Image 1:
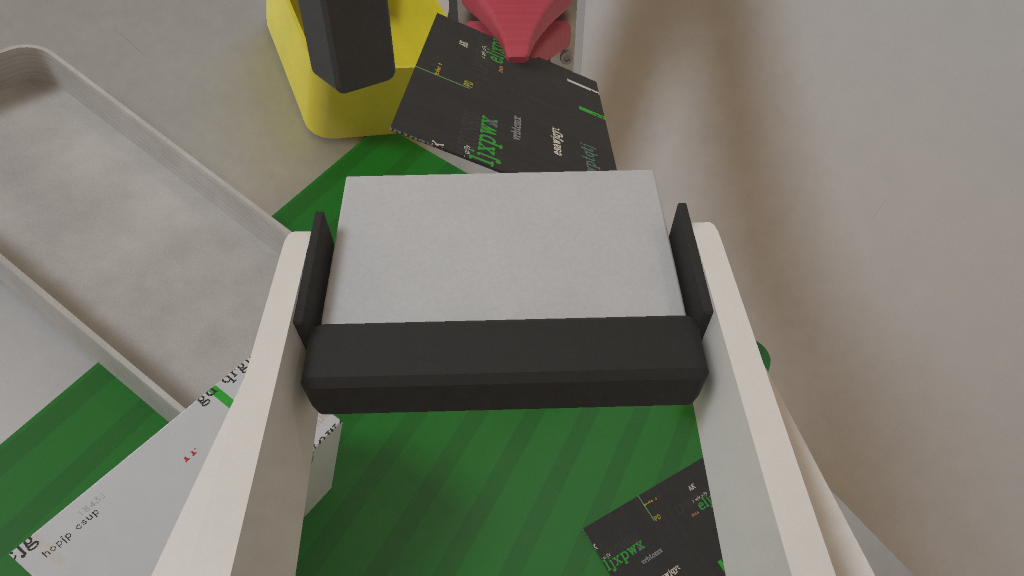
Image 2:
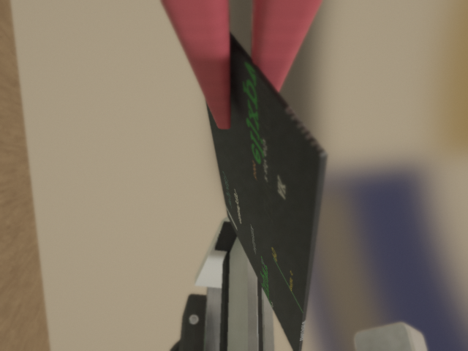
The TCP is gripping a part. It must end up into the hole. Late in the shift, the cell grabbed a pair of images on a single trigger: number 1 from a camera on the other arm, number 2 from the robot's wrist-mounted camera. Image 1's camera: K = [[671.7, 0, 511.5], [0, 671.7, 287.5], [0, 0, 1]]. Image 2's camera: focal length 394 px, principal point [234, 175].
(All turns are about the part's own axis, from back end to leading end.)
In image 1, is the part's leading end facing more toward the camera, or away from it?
toward
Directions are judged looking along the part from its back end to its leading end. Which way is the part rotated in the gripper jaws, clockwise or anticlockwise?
anticlockwise
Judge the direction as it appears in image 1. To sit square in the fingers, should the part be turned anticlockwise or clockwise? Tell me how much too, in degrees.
anticlockwise, 23°
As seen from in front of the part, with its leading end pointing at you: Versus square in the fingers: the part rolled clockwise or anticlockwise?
clockwise
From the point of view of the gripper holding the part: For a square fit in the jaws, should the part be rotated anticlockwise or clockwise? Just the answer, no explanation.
clockwise
